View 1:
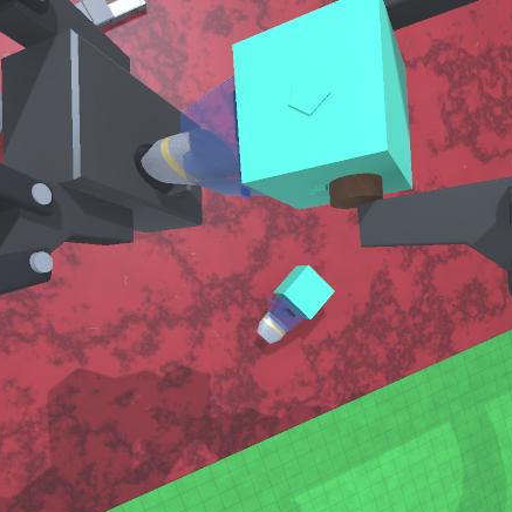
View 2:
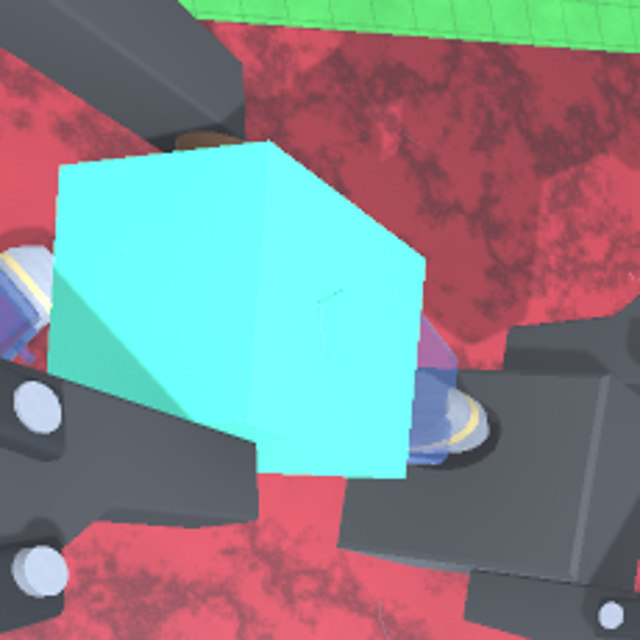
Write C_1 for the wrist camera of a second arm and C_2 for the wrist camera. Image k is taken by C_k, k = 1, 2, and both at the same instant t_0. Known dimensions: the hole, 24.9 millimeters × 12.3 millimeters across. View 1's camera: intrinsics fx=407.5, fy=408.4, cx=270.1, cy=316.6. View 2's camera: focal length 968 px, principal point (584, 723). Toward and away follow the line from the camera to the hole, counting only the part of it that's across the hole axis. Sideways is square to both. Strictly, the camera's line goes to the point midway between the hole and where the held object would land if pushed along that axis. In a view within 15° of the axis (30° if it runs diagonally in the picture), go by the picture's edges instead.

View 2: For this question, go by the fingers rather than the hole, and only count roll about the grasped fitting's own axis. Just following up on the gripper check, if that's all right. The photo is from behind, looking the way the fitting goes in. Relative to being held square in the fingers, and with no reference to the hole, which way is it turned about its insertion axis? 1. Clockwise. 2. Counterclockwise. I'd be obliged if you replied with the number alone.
1
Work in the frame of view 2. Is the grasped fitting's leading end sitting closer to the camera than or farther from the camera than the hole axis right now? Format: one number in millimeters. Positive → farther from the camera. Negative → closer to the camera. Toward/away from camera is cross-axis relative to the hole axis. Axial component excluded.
-2.7
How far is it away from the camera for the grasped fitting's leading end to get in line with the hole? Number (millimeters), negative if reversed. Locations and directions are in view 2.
2.7
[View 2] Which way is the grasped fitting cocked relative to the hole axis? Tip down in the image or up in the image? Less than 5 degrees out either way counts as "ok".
ok
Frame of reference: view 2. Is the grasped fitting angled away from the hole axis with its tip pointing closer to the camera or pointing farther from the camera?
farther
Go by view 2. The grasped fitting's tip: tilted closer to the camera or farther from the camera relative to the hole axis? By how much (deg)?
farther, 4 degrees
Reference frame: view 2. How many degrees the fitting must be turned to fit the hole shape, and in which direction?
3° clockwise
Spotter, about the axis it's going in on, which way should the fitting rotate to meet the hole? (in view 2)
Clockwise
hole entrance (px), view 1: (165, 172)
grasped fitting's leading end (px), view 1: (160, 169)
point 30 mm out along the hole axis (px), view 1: (252, 154)
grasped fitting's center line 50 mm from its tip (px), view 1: (317, 125)
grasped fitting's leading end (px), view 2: (450, 431)
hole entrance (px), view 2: (439, 430)
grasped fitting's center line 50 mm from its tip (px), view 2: (260, 341)
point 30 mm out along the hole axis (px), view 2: (331, 378)
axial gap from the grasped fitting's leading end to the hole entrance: 0.6 mm
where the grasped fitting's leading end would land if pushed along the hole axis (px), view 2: (452, 432)
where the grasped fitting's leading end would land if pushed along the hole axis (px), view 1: (159, 169)
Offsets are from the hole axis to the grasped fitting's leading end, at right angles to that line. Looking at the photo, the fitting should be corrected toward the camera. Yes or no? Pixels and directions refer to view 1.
No
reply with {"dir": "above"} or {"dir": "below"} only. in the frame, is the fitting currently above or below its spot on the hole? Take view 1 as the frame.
{"dir": "above"}
